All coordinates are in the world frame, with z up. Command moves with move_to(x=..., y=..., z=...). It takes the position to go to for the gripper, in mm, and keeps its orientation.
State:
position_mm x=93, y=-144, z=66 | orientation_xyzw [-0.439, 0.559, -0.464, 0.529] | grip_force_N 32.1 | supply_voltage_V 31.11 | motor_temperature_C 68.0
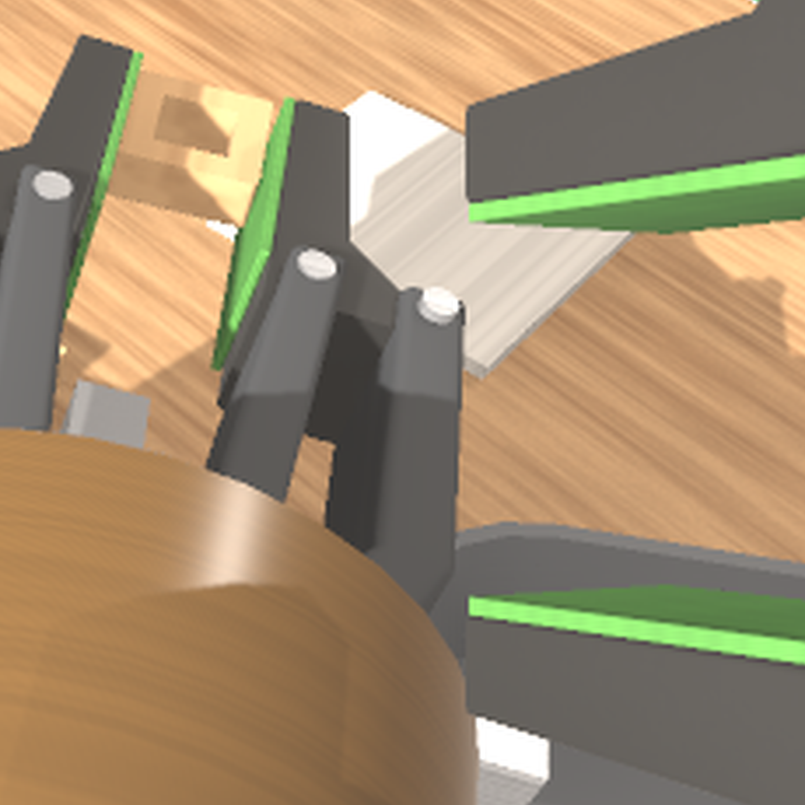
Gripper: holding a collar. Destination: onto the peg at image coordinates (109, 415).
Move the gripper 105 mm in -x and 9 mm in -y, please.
move_to(x=-12, y=-153, z=66)
